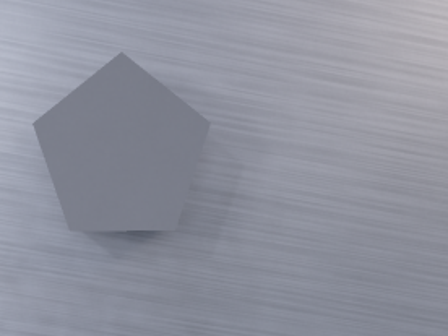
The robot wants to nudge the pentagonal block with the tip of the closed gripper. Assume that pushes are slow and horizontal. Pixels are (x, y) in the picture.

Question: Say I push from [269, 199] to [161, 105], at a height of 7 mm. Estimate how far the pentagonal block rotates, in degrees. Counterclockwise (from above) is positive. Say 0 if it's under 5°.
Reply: 39
